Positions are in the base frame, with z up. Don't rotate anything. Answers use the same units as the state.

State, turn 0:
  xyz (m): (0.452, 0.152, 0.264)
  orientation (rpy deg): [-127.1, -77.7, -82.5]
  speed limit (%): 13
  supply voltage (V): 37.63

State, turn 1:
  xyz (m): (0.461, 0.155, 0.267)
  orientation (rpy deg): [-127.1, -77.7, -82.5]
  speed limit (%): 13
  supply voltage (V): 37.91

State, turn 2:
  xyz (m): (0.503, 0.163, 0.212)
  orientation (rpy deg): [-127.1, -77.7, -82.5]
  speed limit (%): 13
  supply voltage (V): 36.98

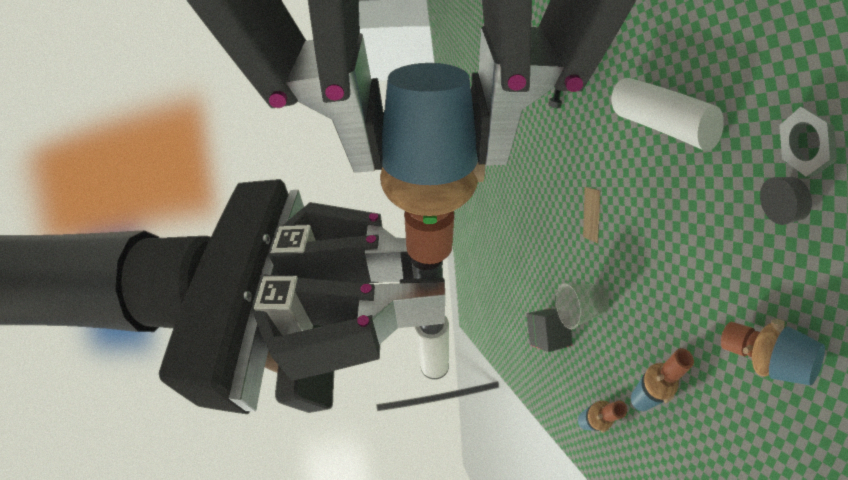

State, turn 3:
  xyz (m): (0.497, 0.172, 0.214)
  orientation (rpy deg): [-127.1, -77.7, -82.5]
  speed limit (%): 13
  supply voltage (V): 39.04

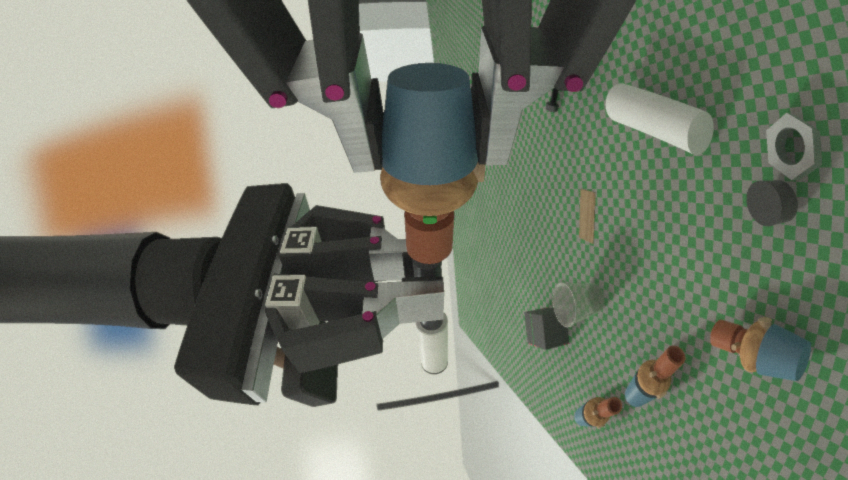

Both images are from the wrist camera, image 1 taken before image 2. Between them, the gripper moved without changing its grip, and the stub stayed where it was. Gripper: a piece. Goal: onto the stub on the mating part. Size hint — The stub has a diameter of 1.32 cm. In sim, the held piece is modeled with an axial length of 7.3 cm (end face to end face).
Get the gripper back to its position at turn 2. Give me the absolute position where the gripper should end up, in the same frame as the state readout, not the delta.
(0.503, 0.163, 0.212)

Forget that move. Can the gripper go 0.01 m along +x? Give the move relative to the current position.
(0.010, 0.000, 0.000)
